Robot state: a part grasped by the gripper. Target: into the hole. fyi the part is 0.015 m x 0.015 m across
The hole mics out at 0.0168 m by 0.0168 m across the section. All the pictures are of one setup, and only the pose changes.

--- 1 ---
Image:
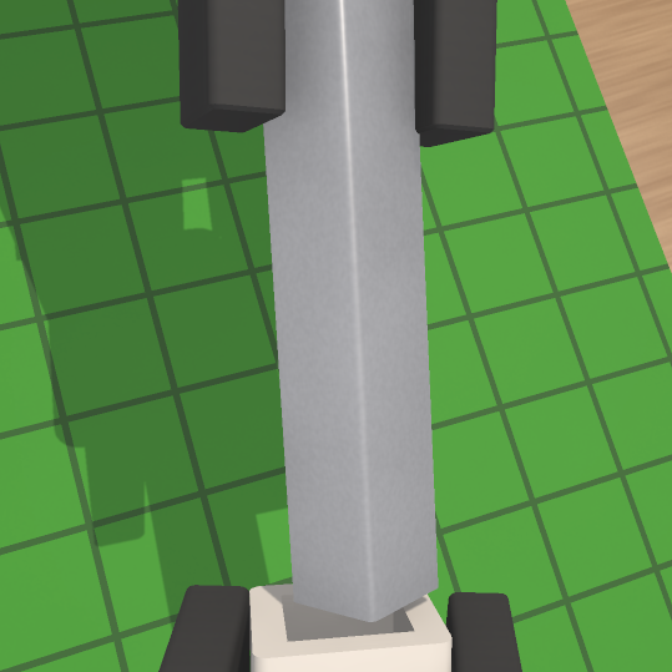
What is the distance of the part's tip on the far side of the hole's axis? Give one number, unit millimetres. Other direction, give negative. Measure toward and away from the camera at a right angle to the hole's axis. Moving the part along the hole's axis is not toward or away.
0
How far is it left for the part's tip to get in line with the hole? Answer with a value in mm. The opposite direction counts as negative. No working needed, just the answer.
3
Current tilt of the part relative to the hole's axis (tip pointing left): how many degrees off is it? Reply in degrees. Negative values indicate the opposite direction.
-3
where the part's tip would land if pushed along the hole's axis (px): [366, 610]

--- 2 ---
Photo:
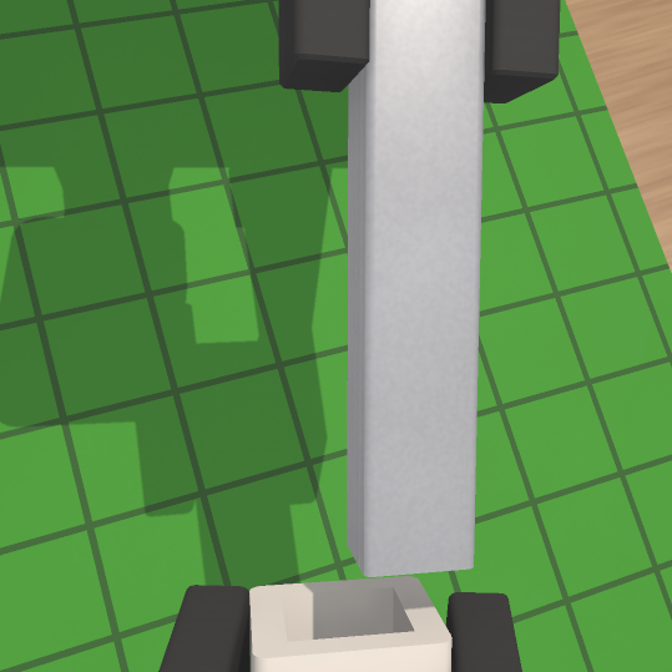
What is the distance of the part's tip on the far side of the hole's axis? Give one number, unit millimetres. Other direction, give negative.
-1
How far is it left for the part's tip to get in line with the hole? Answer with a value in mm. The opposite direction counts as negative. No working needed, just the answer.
9
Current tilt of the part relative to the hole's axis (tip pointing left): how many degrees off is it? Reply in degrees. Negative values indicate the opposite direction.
0
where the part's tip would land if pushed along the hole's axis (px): [407, 613]

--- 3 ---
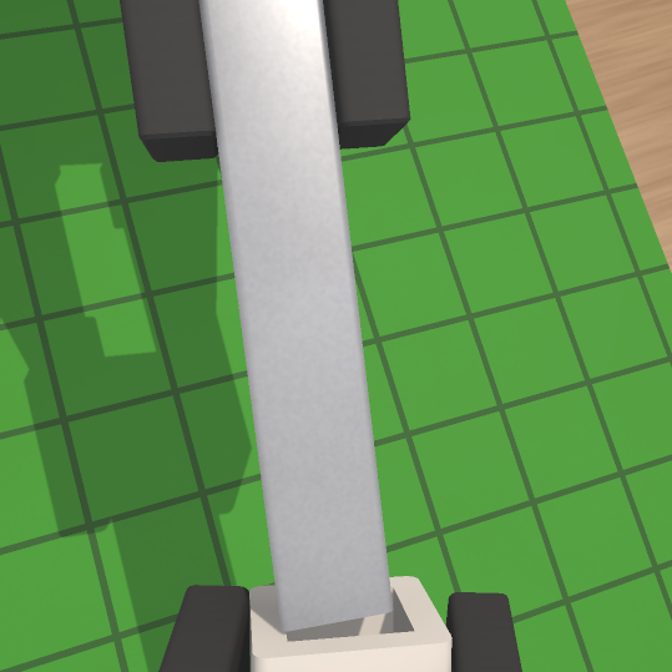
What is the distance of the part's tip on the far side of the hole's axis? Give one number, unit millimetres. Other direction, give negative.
0
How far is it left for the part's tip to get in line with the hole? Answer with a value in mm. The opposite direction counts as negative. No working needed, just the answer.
-2
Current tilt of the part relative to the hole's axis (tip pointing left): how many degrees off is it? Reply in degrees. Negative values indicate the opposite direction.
-7
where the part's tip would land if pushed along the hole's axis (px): [333, 611]

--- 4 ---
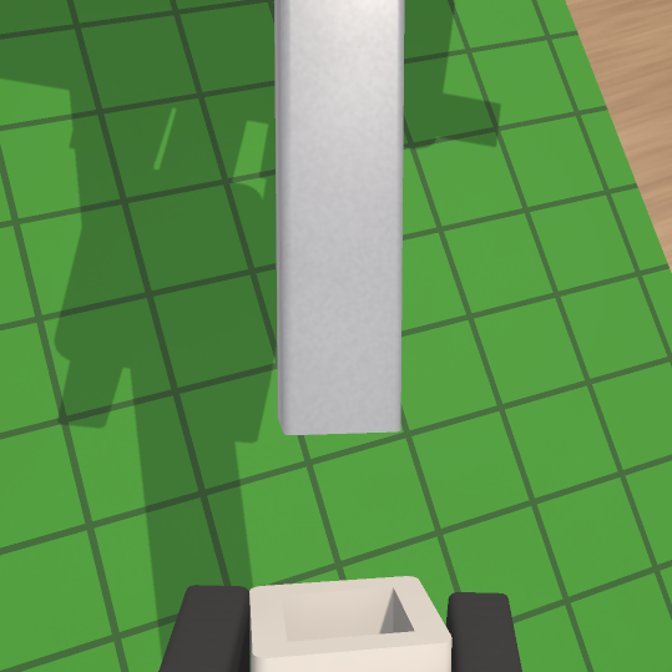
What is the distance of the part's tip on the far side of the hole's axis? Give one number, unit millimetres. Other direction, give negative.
-1
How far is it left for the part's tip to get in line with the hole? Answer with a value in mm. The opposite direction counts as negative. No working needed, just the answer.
-1
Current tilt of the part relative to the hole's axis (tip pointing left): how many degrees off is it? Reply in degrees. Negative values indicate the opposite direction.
0
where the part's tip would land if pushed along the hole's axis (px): [336, 616]

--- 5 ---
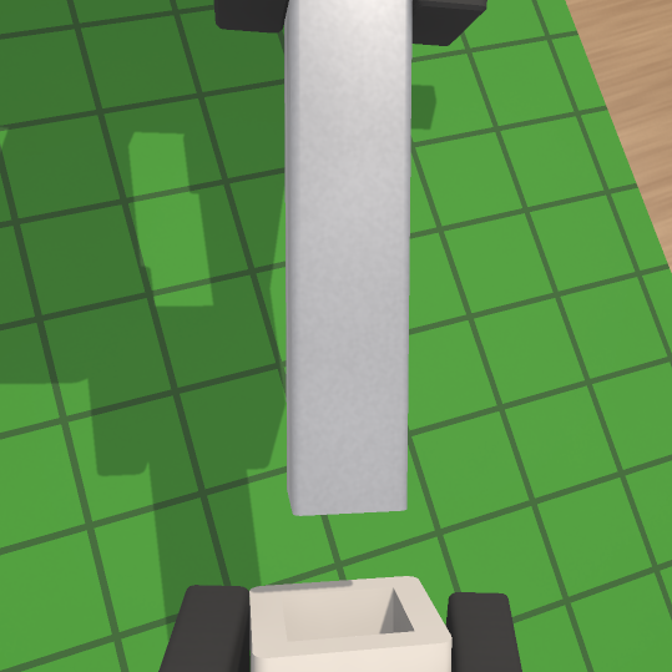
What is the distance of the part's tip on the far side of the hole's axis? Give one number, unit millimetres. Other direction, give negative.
0
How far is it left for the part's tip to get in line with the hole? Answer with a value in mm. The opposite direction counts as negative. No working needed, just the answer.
0
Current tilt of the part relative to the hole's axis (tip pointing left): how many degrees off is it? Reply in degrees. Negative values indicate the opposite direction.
0
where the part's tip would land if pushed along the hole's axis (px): [344, 612]
